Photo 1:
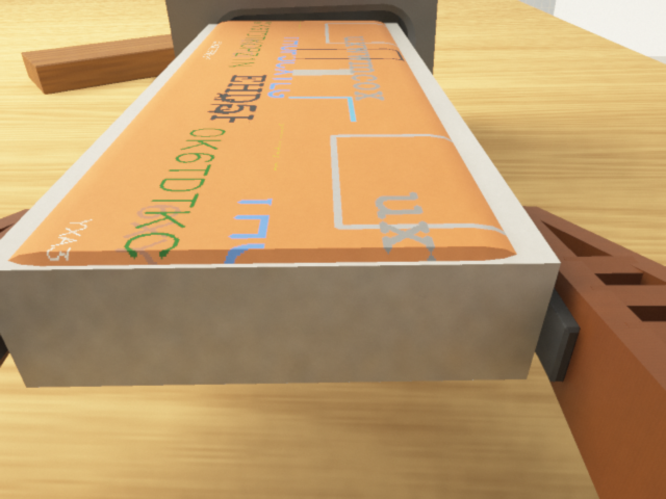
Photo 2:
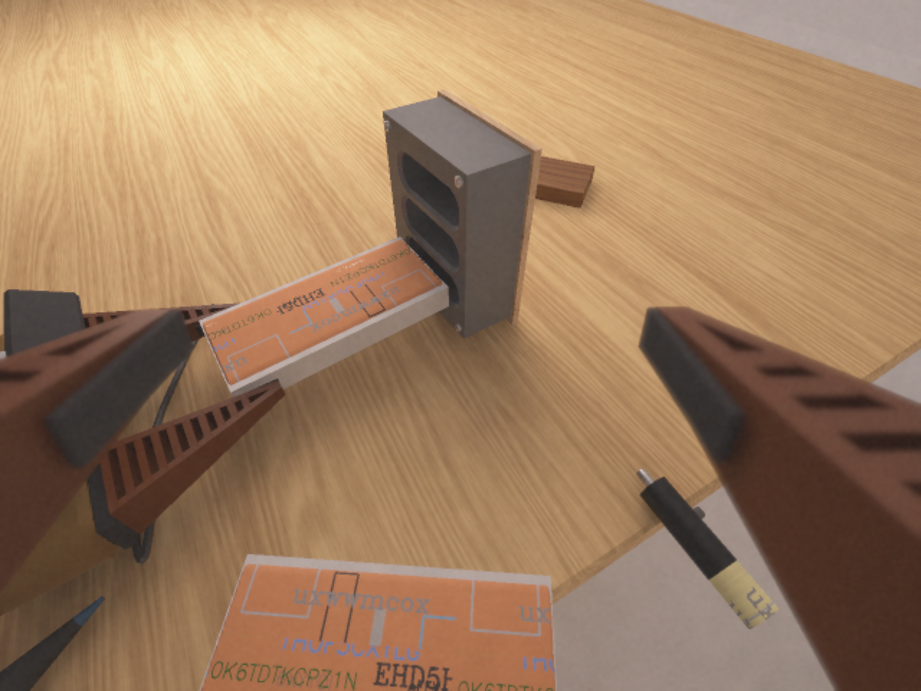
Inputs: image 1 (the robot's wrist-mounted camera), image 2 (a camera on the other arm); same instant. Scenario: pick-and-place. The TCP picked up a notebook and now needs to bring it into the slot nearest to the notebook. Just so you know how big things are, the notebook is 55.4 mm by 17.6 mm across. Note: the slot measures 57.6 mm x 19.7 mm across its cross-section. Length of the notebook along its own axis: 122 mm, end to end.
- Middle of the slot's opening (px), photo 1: (313, 49)
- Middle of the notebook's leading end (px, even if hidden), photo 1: (302, 51)
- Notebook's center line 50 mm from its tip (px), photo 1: (296, 104)
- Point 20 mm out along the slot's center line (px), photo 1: (312, 62)
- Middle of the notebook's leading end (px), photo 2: (423, 269)
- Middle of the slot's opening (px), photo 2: (430, 270)
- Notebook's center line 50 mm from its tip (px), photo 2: (348, 304)
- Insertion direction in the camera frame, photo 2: [0.83, -0.41, 0.37]
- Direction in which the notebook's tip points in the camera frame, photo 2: [0.82, -0.45, 0.35]
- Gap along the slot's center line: 3.2 mm
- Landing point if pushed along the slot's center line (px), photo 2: (427, 268)
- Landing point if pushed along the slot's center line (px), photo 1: (302, 49)
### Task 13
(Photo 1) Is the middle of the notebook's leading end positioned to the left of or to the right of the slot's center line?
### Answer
Left
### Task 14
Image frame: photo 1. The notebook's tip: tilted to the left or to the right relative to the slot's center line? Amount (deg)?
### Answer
Left, 1°
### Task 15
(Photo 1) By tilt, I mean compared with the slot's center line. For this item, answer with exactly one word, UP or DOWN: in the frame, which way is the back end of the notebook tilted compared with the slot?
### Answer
DOWN
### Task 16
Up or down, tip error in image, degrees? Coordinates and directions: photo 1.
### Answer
Up 2°
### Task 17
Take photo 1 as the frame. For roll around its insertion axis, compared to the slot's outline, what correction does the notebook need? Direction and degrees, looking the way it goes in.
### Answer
Counterclockwise 2°
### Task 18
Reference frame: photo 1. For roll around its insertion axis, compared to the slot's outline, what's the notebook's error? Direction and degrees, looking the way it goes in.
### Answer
Clockwise 2°
